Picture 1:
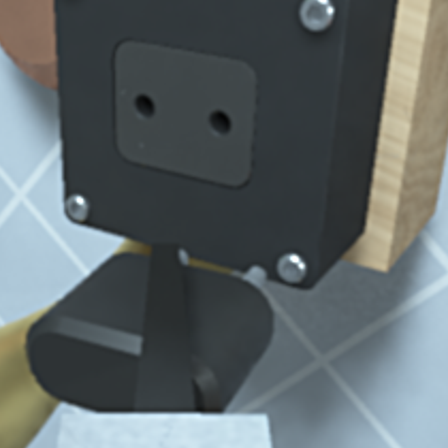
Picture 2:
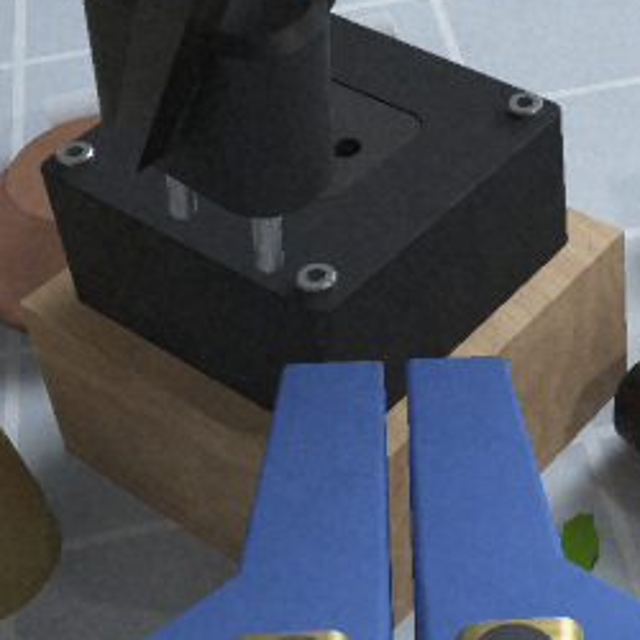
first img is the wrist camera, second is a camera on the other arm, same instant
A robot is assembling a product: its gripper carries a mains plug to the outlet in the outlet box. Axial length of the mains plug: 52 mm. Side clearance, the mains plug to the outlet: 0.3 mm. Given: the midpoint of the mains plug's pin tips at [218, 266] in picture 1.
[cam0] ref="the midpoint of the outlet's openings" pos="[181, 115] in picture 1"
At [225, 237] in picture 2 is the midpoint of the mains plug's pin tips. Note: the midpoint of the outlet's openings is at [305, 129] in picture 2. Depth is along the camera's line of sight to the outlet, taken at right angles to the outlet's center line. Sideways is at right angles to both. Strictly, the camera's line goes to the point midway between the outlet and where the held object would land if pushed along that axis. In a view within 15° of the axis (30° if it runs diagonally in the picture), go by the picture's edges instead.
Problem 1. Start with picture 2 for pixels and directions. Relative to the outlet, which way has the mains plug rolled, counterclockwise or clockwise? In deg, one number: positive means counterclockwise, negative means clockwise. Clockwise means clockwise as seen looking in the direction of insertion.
0
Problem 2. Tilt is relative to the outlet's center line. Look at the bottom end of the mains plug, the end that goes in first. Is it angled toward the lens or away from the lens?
away
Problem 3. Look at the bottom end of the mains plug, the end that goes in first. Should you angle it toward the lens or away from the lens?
toward
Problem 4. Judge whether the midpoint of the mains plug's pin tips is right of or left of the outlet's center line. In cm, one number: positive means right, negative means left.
-1.64
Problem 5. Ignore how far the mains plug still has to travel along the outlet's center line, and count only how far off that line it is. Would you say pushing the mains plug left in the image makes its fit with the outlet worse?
Yes
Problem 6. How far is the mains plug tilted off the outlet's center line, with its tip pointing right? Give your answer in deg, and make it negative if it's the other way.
-5
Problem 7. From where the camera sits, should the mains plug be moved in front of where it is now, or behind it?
behind
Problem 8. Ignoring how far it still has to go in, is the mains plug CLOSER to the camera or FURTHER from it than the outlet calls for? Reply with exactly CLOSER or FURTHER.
CLOSER
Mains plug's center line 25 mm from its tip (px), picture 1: [173, 316]
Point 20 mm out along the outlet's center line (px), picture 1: [131, 143]
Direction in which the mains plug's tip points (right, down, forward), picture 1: [0.41, -0.46, 0.79]
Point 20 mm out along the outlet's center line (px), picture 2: [290, 36]
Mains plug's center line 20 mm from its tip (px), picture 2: [216, 143]
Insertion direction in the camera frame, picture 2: [0.06, 0.80, 0.60]
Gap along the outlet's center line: 0.39 cm
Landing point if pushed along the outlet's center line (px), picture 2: [229, 255]
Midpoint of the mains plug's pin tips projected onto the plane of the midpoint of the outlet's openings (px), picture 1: [226, 259]
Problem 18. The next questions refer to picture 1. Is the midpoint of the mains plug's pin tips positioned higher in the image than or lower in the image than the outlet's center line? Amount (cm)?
3.20 cm lower
